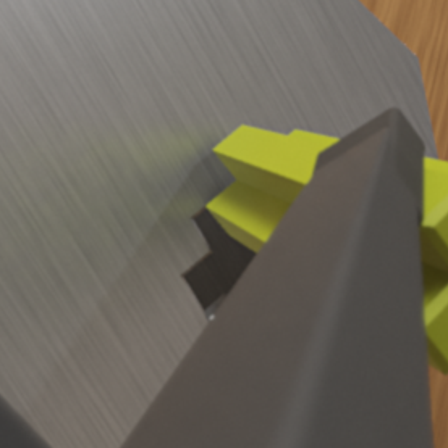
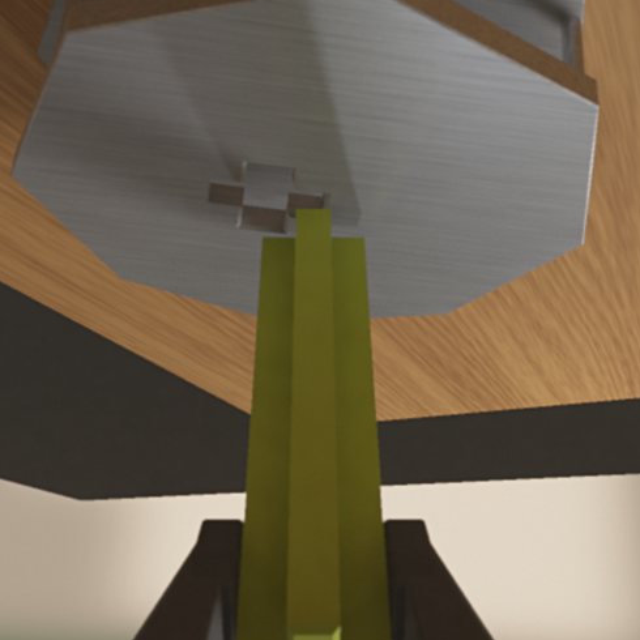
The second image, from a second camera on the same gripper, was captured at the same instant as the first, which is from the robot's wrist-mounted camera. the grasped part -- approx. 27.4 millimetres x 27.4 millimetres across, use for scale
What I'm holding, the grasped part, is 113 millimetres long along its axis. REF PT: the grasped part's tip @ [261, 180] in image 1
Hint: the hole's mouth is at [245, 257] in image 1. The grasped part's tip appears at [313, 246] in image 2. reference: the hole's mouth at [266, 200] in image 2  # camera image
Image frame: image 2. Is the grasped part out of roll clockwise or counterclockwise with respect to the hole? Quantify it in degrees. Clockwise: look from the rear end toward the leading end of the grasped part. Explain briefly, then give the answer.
Across its leading end, its midline runs from [267, 246] to [359, 246]
Matched to the hole, that would run from [267, 241] to [358, 251]
So it's rolled about 8° counterclockwise
So: 8° counterclockwise
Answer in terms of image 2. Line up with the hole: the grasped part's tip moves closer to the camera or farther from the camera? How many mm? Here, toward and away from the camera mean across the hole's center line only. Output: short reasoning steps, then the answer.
Image 2: leading end at [313, 246], hole at [266, 200]
Image 1: leading end at [261, 180], hole at [245, 257]
Let g be the gap along the axis, d the offset away from image 2's camera, and s the offset to the right in image 2
s ≈ 13.5 mm
In image 2 it looks 11.0 mm out along the axis: 0.85 g + 0.53 d - 0.02 s = 11.0
In image 1 it looks -17.6 mm across the axis (down is positive): -0.62 d - 0.79 s = -17.6
Solving: g = 6.3 mm, d = 11.2 mm
So: 11.2 mm closer
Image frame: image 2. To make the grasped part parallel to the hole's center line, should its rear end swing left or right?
left
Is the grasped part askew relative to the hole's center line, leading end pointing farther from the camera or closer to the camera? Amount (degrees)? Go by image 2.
21° farther
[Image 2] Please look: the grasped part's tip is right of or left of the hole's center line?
right
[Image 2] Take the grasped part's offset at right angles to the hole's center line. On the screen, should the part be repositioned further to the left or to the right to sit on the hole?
It should be repositioned further to the left.
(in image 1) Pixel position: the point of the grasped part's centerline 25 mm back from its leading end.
[294, 194]
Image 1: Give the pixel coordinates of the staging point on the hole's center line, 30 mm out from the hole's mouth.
[322, 253]
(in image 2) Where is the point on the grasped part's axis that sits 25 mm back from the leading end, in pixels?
[313, 311]
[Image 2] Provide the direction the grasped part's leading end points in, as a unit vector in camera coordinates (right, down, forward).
[0.00, -0.76, 0.65]
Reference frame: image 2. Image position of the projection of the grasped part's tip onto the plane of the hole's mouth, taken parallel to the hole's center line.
[314, 226]
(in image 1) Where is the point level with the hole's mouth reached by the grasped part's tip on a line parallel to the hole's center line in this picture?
[246, 182]
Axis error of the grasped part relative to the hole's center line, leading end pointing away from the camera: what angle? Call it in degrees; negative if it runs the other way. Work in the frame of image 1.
18
